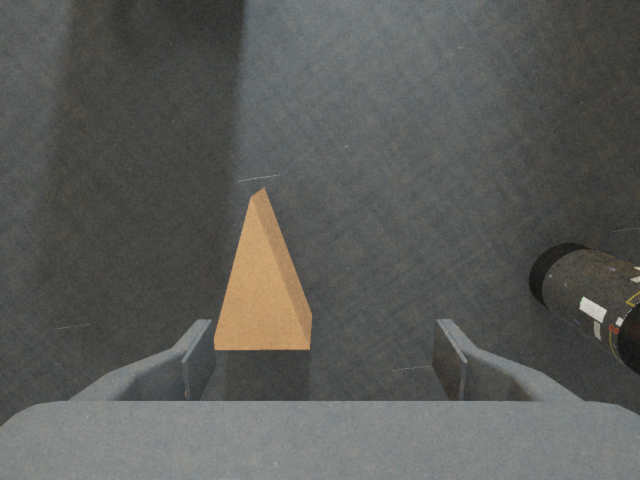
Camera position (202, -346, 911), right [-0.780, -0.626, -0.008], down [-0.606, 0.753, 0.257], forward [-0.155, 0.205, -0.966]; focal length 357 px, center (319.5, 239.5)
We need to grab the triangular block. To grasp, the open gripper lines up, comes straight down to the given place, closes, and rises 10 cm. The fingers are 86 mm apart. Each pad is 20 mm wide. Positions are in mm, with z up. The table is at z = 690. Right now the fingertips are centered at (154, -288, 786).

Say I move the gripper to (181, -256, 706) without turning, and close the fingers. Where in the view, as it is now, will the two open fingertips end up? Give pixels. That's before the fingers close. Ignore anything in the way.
(188, 284) and (328, 284)

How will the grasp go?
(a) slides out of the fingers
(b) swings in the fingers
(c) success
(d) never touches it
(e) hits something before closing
c

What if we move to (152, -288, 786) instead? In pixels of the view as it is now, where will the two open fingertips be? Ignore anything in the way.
(220, 346) and (439, 346)

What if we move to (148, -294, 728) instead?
(261, 286) and (418, 286)

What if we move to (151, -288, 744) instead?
(244, 302) and (413, 301)

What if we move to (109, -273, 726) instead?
(294, 349) and (442, 349)

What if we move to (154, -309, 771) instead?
(253, 288) and (458, 288)

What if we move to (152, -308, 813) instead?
(232, 351) and (512, 350)

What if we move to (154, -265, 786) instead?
(183, 380) and (395, 380)

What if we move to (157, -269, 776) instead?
(191, 356) and (391, 356)
